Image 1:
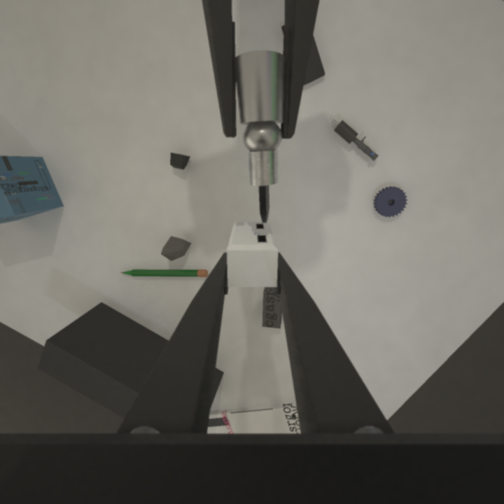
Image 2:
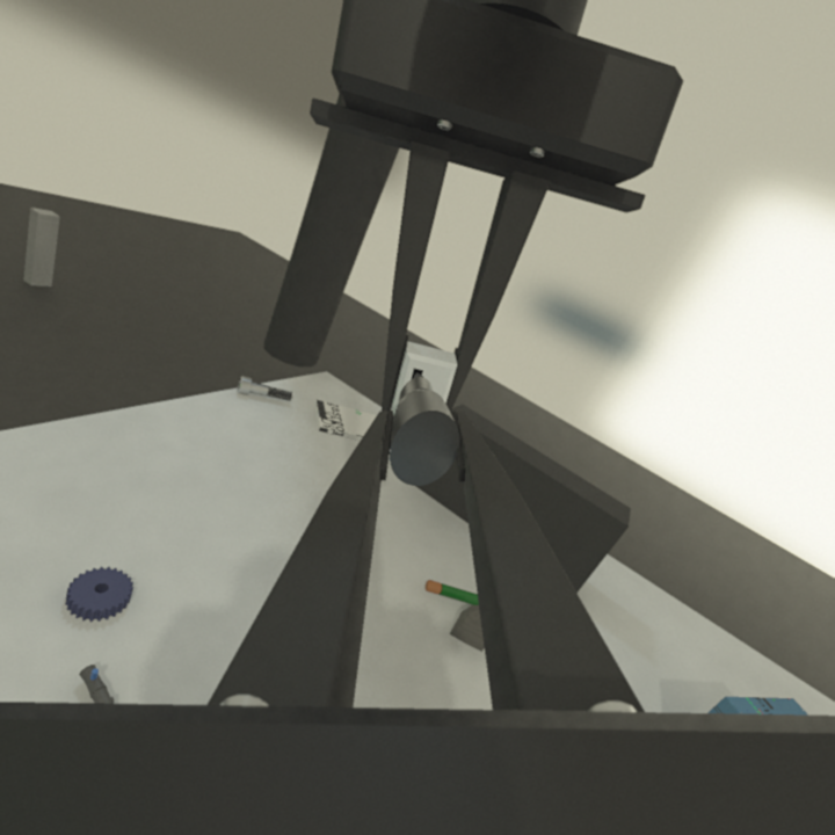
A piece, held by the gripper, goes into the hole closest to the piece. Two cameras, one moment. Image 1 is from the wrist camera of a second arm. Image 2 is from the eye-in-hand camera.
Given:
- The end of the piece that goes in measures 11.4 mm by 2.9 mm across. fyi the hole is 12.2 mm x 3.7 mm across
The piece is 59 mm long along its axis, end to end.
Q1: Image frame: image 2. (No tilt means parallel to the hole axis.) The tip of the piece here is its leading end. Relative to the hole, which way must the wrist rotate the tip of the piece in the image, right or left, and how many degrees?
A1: Right, 4 degrees

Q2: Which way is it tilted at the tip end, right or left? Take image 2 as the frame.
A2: left

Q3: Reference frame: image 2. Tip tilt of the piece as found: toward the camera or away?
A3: As found, the tip is tilted 2° away from the camera.

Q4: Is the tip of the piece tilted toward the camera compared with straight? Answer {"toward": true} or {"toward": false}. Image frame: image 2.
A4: {"toward": false}

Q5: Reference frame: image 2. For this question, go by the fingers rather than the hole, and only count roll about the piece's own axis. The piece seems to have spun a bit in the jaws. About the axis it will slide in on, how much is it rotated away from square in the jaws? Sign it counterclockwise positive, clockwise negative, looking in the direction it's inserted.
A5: -24°

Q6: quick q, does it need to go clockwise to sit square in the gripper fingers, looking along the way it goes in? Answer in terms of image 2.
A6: no

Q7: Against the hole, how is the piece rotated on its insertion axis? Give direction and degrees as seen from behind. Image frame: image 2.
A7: Clockwise 10°

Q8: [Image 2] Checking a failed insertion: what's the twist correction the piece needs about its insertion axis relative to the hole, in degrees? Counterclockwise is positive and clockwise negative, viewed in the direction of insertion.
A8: 10°

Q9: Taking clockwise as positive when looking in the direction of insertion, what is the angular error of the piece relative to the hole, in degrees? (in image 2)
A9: 10°

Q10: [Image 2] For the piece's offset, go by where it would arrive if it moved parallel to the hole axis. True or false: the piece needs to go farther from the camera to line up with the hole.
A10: True

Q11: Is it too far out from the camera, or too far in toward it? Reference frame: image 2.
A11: Too far in toward the camera, 2.8 mm.

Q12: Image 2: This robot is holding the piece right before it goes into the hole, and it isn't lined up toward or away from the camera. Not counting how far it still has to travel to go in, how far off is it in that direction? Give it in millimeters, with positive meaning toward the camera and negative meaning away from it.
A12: +2.8 mm
